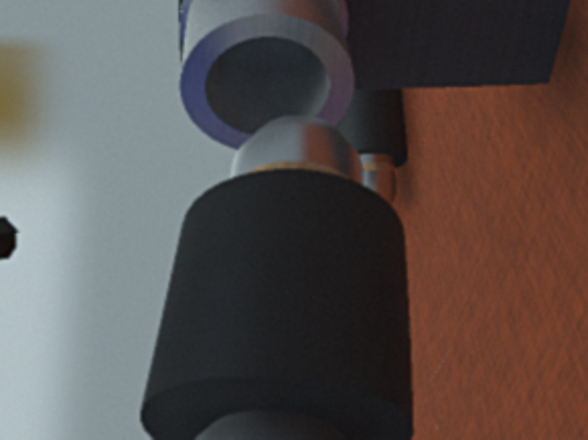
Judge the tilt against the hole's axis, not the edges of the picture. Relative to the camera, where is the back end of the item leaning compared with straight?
Away from the camera

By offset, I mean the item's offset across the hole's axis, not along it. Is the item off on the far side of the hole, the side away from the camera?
Yes

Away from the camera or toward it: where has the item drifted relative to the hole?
Away from it

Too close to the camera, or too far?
Too far.

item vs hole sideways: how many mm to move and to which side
6.3 mm, left

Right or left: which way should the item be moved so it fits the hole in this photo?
left

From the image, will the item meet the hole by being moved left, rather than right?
Yes

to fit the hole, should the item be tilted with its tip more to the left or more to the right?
left

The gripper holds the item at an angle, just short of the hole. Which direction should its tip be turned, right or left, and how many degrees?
Left, 6 degrees
